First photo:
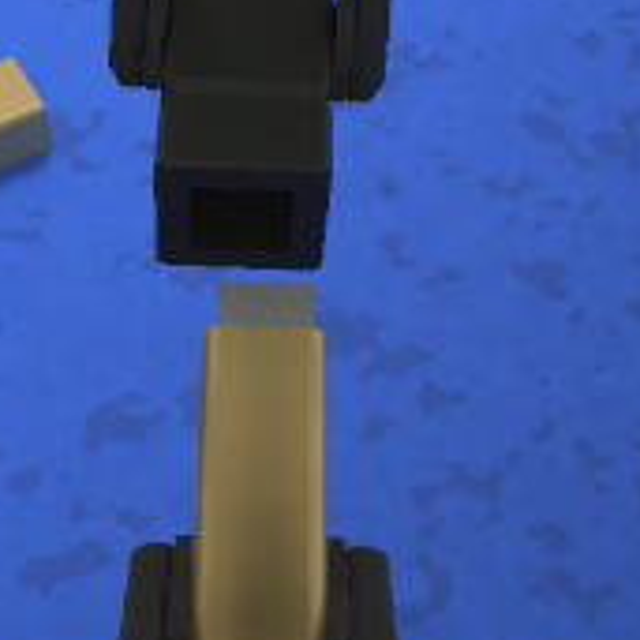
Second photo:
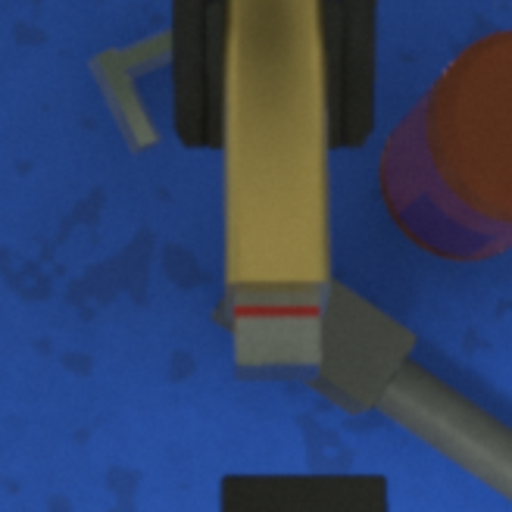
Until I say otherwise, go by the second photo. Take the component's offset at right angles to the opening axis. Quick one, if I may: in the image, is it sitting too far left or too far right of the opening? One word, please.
left
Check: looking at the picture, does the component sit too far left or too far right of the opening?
Too far left
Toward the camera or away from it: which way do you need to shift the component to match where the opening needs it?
Away
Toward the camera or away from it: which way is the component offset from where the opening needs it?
Toward
